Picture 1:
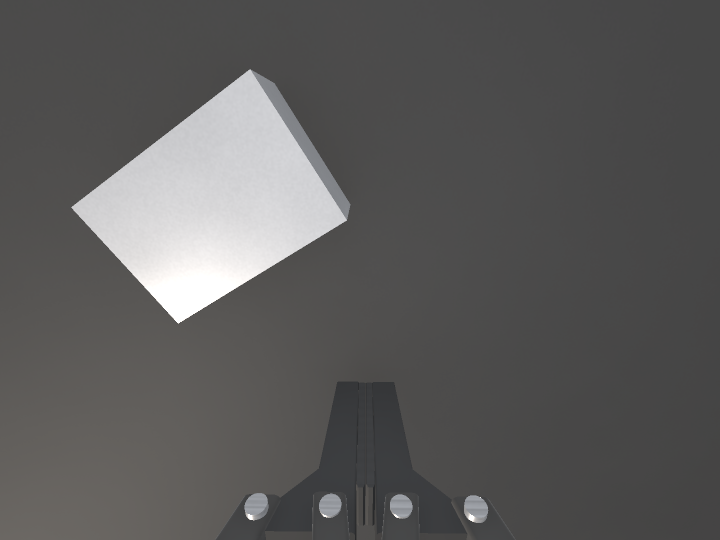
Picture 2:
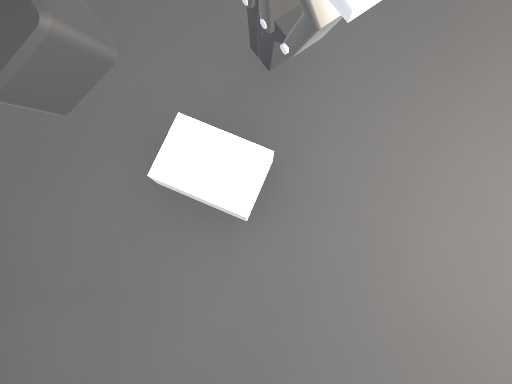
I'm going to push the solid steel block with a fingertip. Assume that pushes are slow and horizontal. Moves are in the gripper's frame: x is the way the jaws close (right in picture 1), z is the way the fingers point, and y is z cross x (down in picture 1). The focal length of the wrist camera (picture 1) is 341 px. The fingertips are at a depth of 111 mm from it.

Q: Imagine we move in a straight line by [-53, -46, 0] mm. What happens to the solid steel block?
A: It slides, and turns clockwise by about 35° (seen from above).
